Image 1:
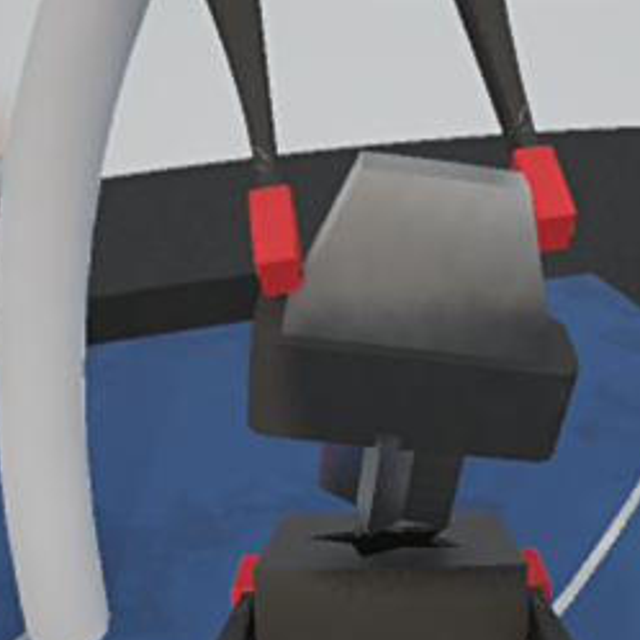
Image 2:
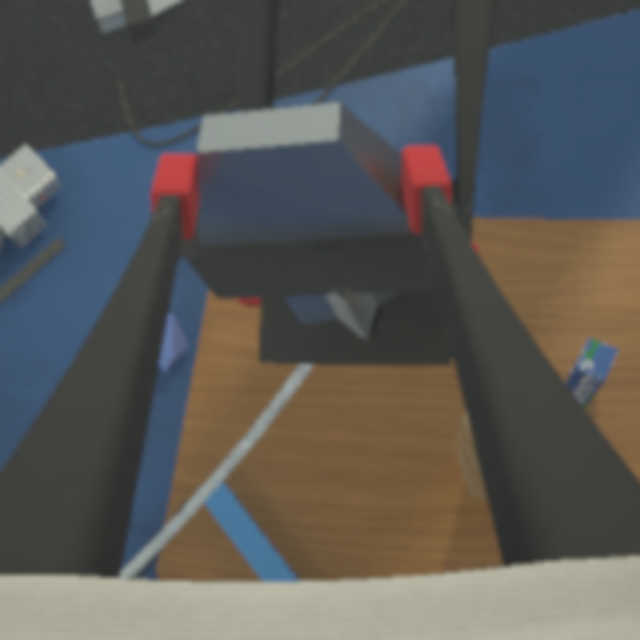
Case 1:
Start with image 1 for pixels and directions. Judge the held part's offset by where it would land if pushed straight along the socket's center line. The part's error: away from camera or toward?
Away from the camera.

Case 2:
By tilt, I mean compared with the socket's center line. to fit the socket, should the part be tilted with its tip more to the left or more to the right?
right

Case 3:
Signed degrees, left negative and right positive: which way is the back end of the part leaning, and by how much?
+9°

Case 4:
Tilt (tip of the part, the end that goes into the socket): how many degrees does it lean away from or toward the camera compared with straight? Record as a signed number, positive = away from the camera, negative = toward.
31°

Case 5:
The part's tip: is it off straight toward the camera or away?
Away, by 31°.

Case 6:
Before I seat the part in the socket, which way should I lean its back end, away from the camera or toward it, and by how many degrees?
Away from the camera, by 31 degrees.
